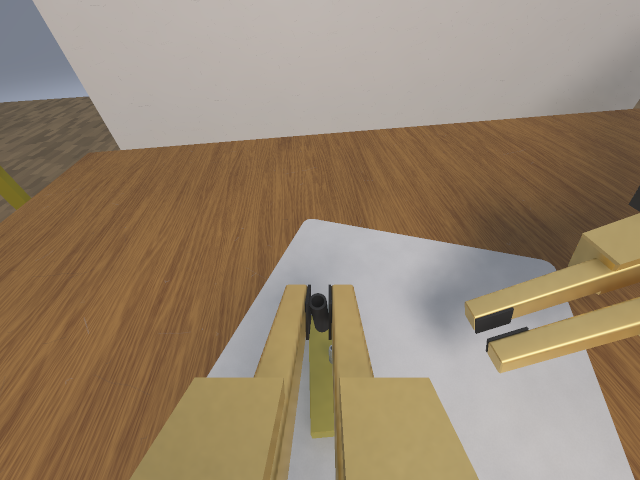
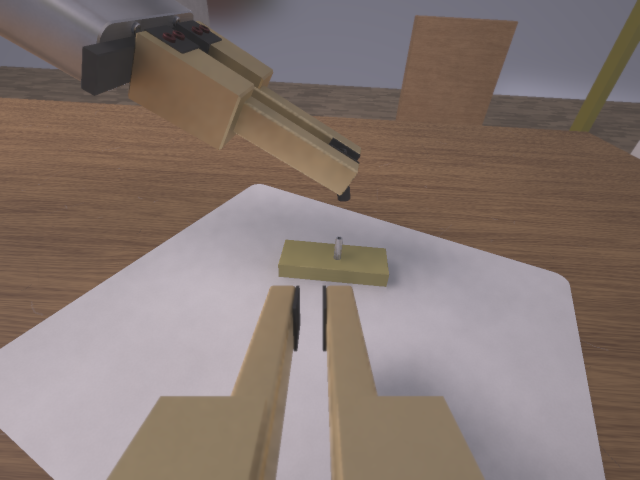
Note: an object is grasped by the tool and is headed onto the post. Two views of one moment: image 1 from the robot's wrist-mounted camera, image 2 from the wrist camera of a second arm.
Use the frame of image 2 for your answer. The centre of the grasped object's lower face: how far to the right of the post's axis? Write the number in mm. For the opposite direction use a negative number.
0.4
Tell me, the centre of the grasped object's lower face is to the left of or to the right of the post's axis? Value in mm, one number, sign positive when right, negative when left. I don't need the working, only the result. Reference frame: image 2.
0.4
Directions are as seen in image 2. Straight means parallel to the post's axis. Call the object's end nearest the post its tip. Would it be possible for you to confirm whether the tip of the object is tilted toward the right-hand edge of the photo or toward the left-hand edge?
It is tilted toward the right-hand edge.
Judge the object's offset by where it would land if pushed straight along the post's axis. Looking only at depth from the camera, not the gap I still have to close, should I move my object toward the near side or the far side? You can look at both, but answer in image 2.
Toward the near side.
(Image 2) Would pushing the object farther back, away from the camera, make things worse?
Yes
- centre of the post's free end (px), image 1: (332, 348)
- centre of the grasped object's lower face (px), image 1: (322, 325)
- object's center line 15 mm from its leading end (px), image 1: (320, 314)
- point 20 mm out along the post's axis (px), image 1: (331, 331)
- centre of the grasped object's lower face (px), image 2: (344, 198)
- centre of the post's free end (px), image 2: (339, 238)
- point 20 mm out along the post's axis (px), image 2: (342, 211)
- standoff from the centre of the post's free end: 26.1 mm
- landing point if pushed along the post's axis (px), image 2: (340, 233)
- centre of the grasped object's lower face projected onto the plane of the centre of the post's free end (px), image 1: (324, 347)
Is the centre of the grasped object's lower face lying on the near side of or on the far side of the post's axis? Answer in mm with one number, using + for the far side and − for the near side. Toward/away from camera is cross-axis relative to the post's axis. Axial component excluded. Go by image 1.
0.5
